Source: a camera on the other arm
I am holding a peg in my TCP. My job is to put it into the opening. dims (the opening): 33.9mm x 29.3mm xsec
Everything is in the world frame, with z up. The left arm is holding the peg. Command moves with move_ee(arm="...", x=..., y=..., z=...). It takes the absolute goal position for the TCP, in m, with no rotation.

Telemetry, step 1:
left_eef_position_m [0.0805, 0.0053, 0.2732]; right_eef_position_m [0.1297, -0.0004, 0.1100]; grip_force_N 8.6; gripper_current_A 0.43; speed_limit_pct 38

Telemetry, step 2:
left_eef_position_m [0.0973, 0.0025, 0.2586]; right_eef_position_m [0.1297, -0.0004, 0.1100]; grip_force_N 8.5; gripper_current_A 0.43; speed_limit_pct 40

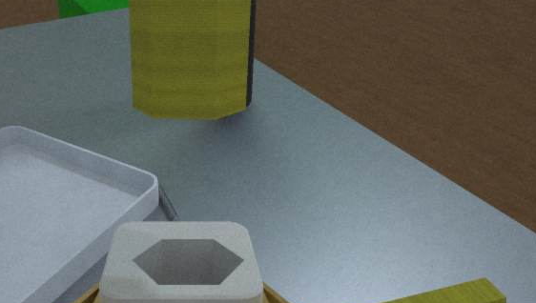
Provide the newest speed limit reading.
40%
